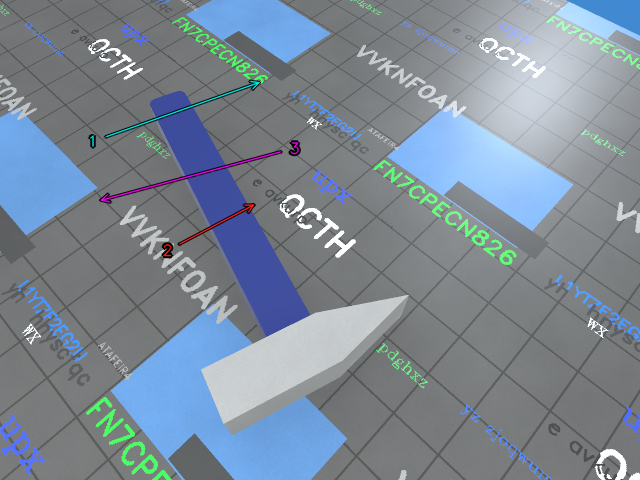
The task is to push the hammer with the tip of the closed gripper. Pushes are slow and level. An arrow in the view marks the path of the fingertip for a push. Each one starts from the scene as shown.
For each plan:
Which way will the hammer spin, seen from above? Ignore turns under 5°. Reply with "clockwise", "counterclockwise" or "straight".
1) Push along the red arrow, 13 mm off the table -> clockwise
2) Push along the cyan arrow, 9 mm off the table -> clockwise
